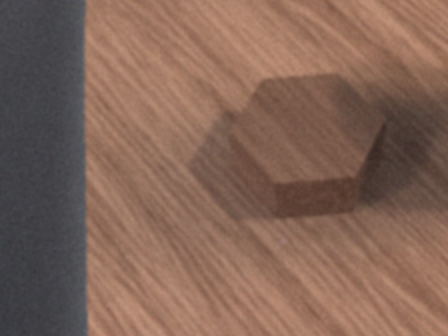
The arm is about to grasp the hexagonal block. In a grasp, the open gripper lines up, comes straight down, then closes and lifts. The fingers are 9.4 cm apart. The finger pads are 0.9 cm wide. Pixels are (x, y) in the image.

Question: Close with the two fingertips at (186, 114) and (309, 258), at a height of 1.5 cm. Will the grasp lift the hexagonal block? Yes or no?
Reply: No
